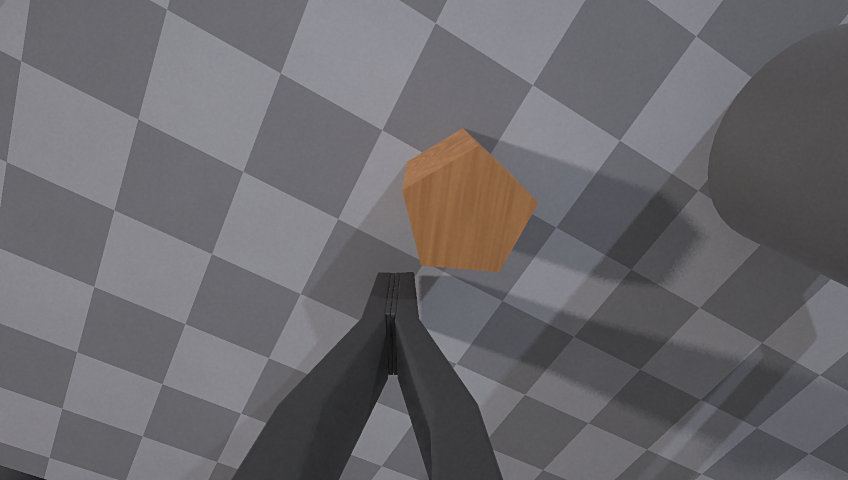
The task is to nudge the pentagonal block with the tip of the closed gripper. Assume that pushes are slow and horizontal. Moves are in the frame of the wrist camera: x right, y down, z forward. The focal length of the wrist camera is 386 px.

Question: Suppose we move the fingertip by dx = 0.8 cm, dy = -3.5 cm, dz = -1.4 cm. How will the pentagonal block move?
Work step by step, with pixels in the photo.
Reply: The push goes from (396, 300) to (417, 203).
In the photo, it goes mostly up.
The center of mass is at (461, 197). Projected to the push's height, it's at (458, 188).
The push's line passes left of the center of mass.
Pushing up, left of the center of mass, turns it clockwise.
Answer: It slides, and turns clockwise by about 35° (seen from above).
